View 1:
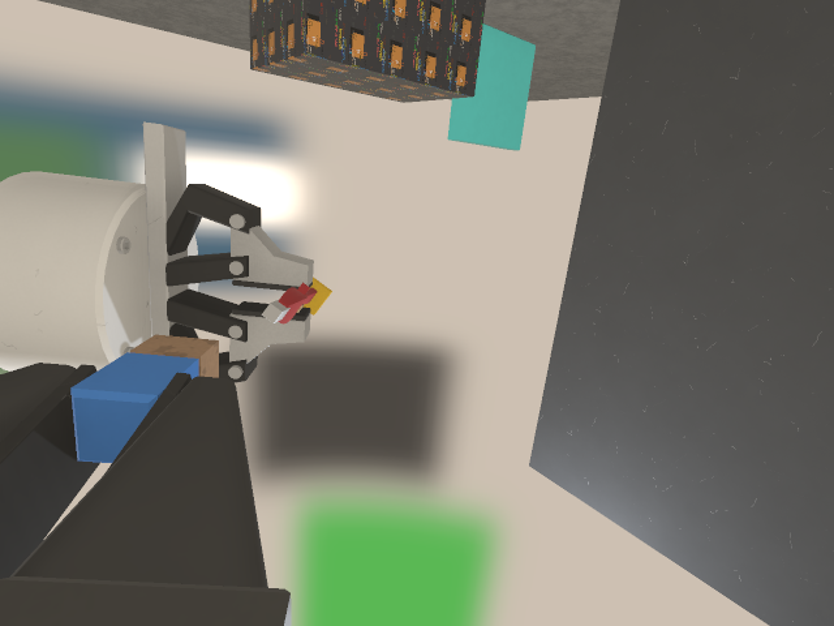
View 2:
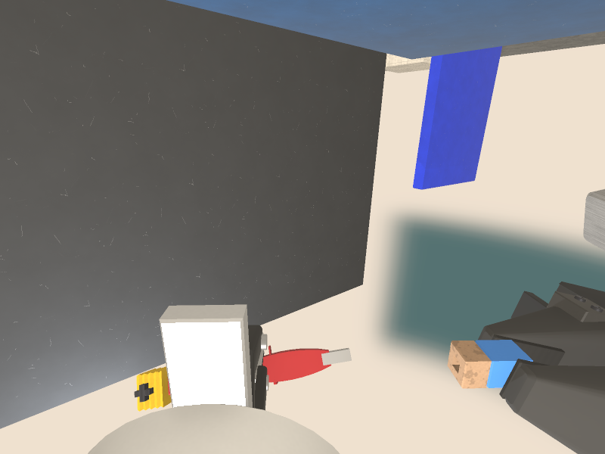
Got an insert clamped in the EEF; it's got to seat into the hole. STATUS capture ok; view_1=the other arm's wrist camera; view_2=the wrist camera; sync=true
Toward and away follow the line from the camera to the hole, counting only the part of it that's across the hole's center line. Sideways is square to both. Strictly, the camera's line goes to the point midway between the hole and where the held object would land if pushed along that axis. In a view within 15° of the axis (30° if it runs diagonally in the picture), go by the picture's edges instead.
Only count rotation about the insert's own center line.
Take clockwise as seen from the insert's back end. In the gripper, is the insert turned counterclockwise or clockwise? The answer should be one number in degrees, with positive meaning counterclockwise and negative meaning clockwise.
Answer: 31
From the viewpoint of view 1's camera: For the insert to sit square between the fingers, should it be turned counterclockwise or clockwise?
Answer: Counterclockwise
